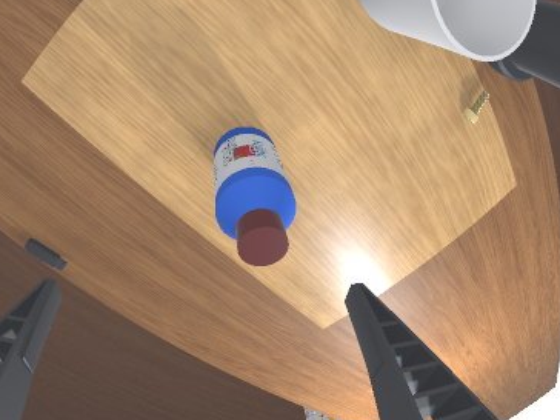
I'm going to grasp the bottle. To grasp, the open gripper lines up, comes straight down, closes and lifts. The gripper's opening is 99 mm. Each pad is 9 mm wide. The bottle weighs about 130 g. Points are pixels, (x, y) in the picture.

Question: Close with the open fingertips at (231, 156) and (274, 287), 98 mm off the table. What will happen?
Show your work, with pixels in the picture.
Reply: Way in: clear.
The fingers overlap it by 14 mm from their tips.
Width at the pads: 27 mm
Once gripped, the pads press on it head-on.
Weight: about 130 g
Center of mass: (251, 186), 2 mm horizontally from the middle of where it's gripped
The pads can hold that.
Answer: It's held firmly, and lifts cleanly.
